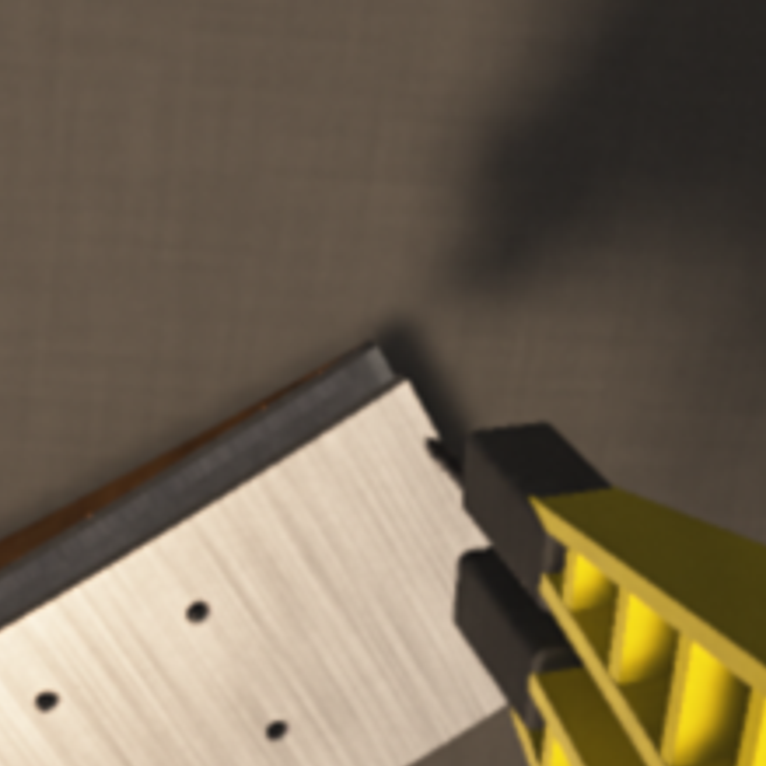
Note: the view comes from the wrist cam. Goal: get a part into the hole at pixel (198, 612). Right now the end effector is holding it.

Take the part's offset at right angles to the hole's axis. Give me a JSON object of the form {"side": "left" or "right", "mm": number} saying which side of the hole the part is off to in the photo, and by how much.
{"side": "right", "mm": 19}

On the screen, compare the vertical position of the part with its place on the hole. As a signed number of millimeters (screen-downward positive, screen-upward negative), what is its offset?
-25 mm

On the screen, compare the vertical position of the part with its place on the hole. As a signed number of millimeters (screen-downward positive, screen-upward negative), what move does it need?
+25 mm

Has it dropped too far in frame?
No
